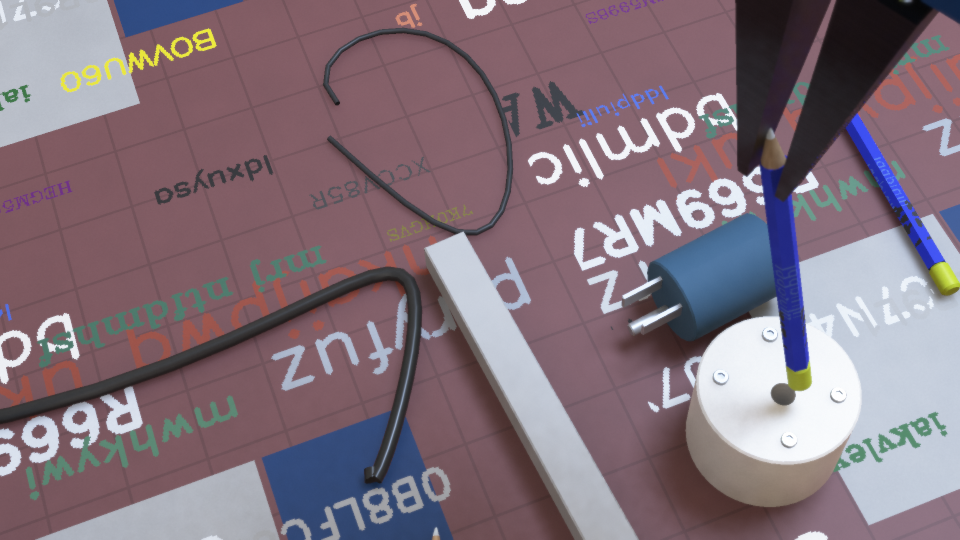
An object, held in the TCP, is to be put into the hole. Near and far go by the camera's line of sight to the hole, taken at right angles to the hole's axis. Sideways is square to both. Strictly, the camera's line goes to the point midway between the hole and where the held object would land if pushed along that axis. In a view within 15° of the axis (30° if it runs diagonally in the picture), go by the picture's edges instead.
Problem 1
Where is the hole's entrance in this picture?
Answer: [783, 394]
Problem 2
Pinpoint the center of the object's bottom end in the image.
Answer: [800, 383]
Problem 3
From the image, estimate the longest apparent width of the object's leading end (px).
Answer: 18 px
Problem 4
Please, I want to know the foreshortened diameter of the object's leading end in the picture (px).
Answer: 14 px
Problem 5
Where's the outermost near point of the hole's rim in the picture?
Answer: [779, 404]
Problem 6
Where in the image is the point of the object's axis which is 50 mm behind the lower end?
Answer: [788, 283]
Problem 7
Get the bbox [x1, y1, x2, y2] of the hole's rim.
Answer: [770, 382, 795, 405]
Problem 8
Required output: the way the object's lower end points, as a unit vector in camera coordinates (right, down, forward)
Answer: [0.24, 0.65, 0.72]
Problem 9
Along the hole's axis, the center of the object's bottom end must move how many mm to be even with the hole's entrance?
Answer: 10.7 mm
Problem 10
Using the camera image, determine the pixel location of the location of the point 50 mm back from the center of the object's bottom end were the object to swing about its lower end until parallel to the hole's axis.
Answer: [828, 306]
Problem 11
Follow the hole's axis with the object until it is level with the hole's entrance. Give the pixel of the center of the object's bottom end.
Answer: [794, 397]
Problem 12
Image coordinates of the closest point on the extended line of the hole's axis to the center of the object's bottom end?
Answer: [788, 379]
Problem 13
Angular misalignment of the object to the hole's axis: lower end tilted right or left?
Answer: right
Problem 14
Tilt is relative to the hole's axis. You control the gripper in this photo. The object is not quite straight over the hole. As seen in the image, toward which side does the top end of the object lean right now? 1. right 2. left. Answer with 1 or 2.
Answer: 2
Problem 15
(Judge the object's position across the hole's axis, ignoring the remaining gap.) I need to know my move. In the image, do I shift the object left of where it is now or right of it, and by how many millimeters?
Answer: Left of it, 3.8 mm
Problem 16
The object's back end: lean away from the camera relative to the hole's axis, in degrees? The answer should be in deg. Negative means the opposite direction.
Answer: 5
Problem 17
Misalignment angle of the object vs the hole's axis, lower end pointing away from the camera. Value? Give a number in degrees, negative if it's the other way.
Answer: -5
